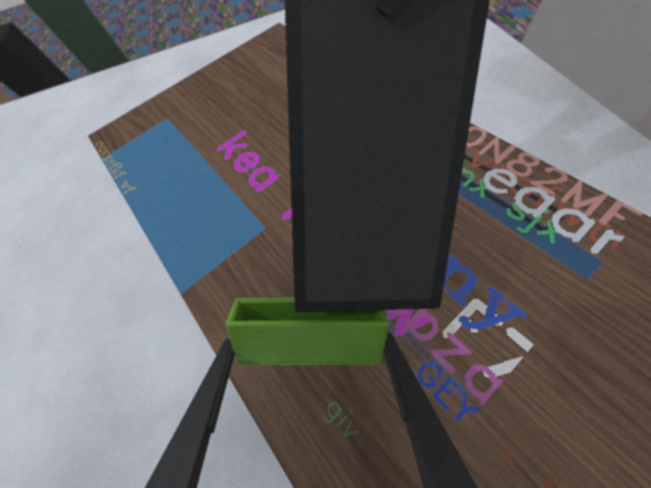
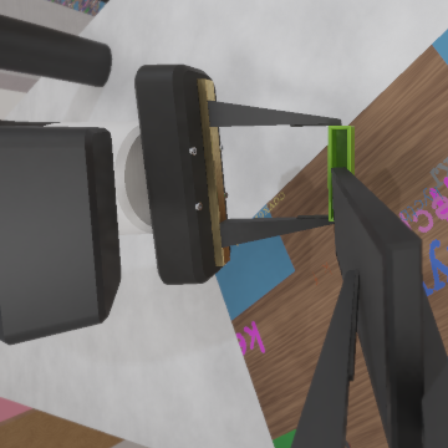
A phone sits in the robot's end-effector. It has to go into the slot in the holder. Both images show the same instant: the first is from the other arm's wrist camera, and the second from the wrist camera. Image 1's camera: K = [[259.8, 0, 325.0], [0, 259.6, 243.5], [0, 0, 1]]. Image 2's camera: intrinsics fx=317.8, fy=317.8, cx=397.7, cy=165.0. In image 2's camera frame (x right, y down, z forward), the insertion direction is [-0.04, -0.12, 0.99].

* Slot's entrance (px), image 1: (308, 309)
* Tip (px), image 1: (366, 306)
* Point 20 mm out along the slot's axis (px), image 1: (306, 268)
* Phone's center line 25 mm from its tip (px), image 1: (369, 244)
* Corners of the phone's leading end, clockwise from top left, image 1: (298, 303), (428, 300), (435, 308), (298, 312)
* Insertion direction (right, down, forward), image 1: [-0.01, 0.85, 0.53]
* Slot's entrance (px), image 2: (339, 174)
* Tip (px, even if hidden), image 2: (340, 210)
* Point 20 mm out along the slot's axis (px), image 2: (334, 180)
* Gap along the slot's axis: 1 mm
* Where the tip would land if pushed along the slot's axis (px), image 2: (340, 209)
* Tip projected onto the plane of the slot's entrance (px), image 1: (365, 308)
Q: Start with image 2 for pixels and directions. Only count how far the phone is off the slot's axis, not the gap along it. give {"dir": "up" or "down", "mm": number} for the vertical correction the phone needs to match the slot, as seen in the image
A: {"dir": "up", "mm": 22}
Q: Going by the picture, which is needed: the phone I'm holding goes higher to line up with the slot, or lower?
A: higher
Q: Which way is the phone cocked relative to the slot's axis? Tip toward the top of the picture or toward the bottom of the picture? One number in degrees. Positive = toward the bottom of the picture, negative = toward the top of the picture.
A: 0
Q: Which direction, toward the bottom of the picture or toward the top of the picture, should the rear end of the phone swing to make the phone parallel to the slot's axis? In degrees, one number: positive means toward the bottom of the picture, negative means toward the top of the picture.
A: 0
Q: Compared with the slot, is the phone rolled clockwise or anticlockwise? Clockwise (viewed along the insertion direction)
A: Anticlockwise
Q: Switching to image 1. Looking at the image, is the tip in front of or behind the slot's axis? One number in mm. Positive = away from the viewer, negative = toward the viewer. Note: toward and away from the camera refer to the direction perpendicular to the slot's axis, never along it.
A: 2
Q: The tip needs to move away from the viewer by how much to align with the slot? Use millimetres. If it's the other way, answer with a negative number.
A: -2
